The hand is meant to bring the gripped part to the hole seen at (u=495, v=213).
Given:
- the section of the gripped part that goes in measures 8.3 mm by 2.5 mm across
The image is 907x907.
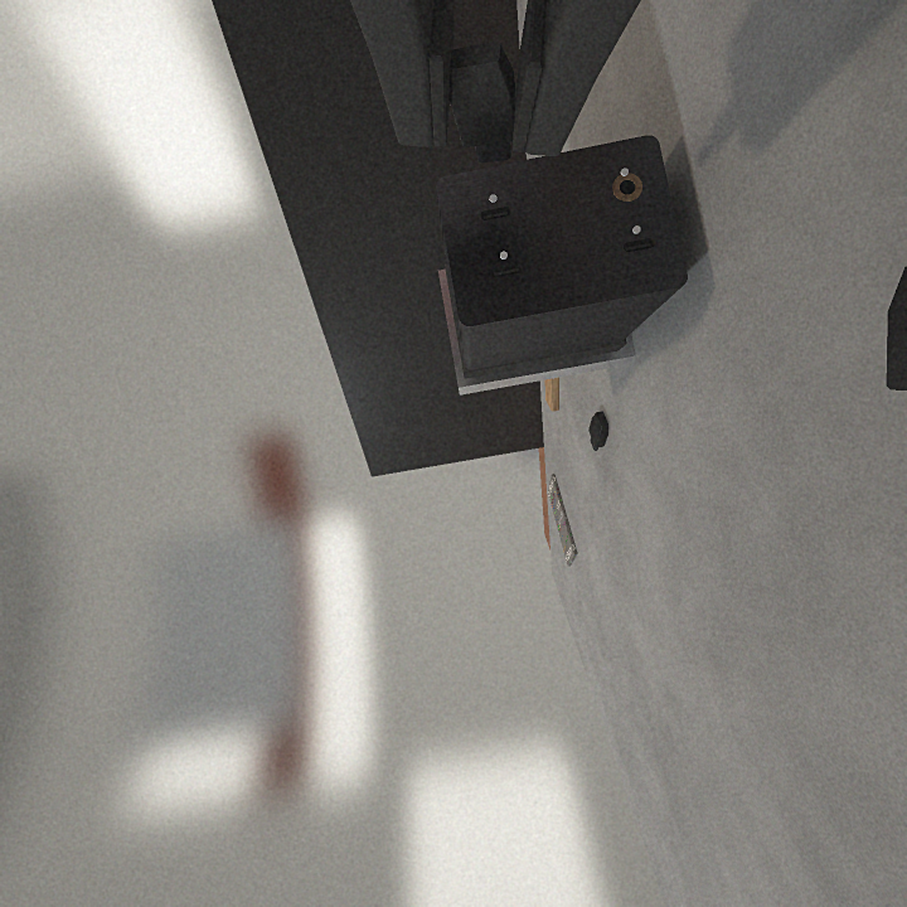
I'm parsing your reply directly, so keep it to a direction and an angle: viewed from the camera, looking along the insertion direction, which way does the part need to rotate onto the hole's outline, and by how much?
counterclockwise 14°
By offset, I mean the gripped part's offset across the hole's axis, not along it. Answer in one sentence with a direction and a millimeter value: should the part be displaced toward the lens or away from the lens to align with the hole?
It should be displaced 6 mm toward the lens.
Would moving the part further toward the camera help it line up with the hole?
Yes
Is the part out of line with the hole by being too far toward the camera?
No
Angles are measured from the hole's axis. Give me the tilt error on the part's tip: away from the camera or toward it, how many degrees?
Away from the camera, 2°
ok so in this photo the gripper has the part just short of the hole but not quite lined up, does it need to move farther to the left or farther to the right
farther to the right
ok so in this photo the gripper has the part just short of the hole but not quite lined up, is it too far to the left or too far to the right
too far to the left
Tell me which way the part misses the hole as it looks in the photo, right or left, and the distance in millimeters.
Left, 1 millimeter
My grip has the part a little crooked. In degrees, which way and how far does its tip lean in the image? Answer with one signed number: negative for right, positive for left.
-11°
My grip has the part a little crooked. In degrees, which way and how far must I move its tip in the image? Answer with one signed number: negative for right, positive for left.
11°
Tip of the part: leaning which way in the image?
Right
